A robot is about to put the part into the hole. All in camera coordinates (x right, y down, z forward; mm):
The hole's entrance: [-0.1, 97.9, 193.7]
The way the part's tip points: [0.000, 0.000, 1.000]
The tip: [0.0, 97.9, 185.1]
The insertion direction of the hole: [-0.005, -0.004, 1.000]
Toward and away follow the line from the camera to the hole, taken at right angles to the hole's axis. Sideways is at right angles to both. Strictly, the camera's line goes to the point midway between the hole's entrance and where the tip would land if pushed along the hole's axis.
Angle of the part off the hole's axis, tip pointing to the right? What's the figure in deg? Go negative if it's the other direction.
0
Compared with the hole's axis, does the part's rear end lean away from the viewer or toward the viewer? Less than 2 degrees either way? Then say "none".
none
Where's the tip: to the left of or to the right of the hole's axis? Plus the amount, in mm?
0 mm
